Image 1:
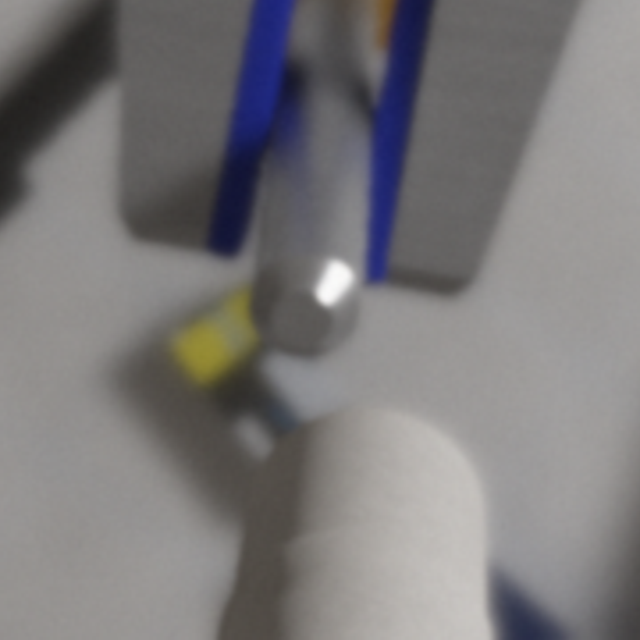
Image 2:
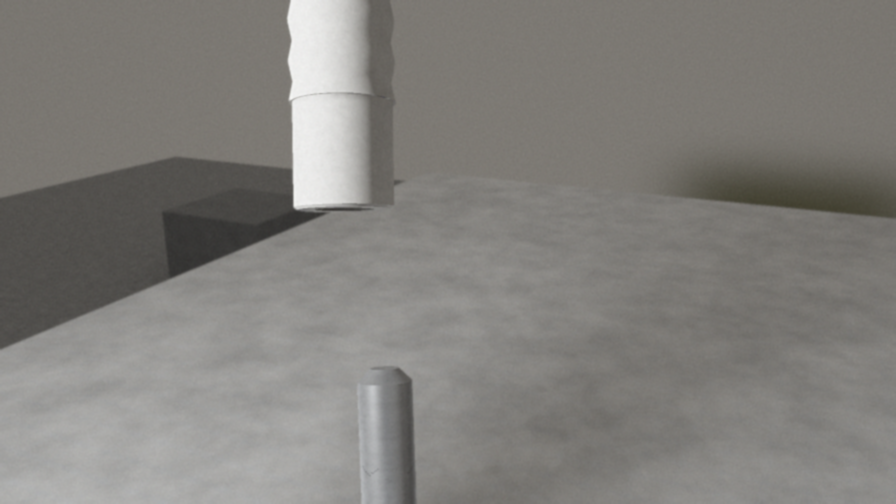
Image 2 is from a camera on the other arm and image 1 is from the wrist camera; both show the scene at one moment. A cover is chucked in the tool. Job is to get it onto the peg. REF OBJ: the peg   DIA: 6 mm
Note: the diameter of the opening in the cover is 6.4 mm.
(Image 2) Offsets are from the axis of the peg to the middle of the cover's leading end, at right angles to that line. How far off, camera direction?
1 mm too far from the camera.

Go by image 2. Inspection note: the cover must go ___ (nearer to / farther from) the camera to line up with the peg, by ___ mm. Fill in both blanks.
Nearer to, 1 mm

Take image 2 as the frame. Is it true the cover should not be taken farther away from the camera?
Yes

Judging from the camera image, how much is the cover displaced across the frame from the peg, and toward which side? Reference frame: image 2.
4 mm toward the left

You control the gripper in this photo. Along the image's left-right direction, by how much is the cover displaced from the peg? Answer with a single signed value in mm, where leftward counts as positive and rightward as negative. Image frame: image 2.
+4 mm
